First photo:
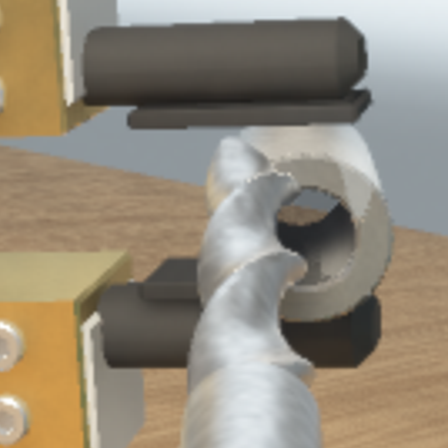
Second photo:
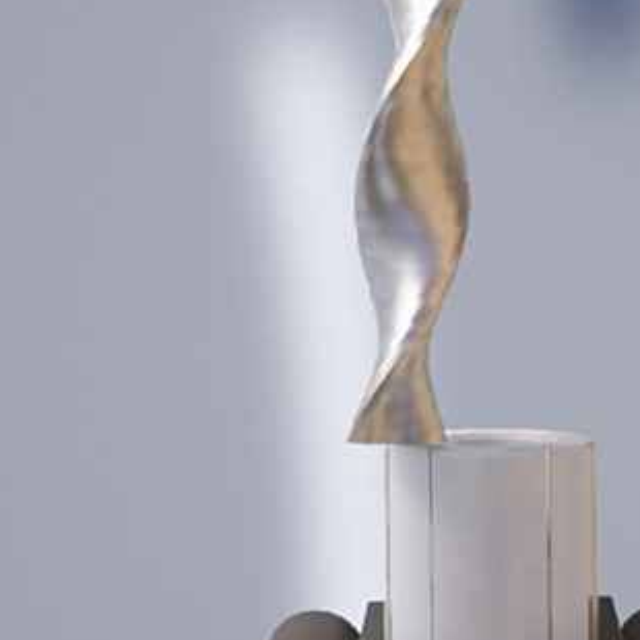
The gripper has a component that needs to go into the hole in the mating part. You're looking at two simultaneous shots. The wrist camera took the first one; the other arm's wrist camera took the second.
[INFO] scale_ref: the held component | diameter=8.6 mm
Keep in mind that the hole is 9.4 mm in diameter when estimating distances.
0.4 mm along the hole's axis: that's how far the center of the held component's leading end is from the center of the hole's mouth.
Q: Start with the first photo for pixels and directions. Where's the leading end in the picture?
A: x=253, y=172
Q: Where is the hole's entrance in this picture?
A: x=306, y=239
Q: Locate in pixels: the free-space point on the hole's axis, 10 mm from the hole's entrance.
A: x=310, y=266
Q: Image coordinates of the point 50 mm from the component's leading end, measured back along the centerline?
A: x=251, y=381
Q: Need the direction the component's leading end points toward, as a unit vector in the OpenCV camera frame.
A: [0.01, -0.18, 0.98]
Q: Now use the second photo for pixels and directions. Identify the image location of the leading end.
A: x=397, y=441
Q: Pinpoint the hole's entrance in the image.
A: x=489, y=439
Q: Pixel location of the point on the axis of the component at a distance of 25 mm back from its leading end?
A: x=418, y=101
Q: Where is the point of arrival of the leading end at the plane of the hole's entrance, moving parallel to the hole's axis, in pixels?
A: x=397, y=447
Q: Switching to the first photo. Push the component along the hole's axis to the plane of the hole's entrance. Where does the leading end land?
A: x=253, y=172
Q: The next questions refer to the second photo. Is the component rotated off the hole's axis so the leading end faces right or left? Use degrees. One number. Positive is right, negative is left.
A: -4
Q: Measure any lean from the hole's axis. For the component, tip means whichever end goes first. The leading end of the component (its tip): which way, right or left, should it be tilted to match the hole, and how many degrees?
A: Right, 4°
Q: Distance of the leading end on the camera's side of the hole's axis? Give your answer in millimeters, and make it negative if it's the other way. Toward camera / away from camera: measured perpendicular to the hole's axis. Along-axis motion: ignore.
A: 4
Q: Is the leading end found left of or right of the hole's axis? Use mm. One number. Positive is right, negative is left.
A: -7
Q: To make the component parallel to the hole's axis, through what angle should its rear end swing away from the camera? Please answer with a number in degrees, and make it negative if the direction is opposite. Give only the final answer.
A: 0
